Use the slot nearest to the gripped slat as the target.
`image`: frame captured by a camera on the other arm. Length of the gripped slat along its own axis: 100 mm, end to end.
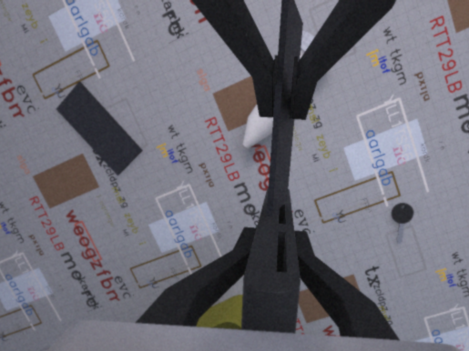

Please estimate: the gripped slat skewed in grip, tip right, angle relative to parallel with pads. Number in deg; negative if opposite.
-1

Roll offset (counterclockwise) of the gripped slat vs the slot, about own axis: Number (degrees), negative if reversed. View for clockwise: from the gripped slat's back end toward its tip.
-11

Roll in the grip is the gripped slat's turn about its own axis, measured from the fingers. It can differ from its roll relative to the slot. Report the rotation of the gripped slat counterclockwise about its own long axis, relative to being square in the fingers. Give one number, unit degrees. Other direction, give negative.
-11

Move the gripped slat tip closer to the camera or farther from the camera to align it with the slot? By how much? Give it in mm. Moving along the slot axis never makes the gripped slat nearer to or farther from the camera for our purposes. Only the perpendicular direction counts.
Unclear from this view: somewhere between 2 mm closer and 8 mm farther. I'd look again from closer, or from another side.
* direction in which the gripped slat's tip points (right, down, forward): [-0.08, 0.96, 0.28]
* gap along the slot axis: 4 mm
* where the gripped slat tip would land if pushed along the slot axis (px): [277, 213]
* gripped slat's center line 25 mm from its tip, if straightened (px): [281, 163]
